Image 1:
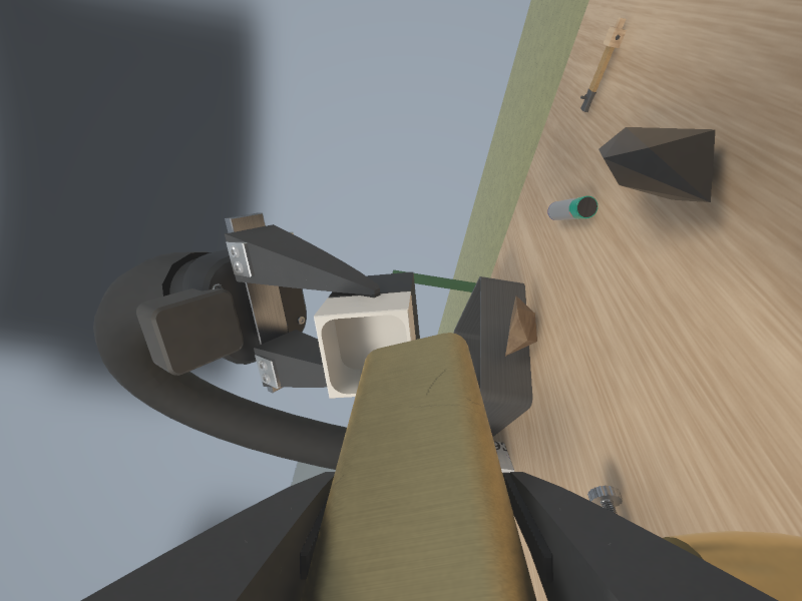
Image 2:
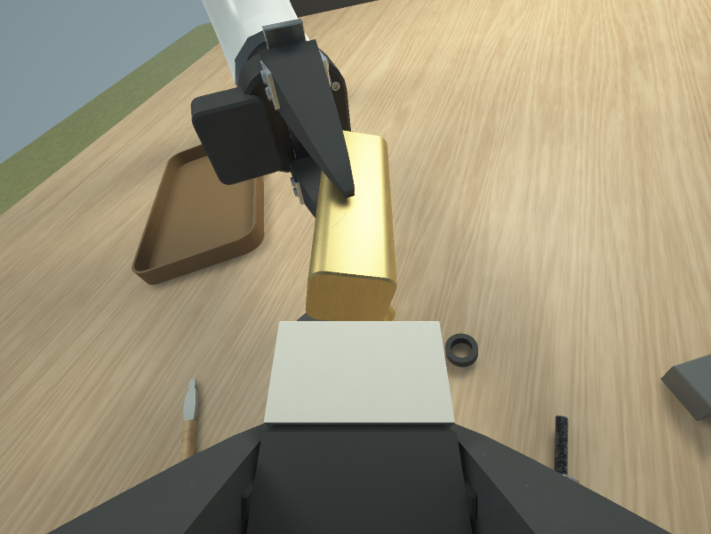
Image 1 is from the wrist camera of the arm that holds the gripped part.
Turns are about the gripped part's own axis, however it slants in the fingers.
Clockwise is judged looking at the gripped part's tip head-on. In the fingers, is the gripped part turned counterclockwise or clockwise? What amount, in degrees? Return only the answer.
Clockwise, 13°
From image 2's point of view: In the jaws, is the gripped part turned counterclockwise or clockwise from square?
Clockwise
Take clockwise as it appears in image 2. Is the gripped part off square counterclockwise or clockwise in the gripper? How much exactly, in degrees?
Clockwise, 13°
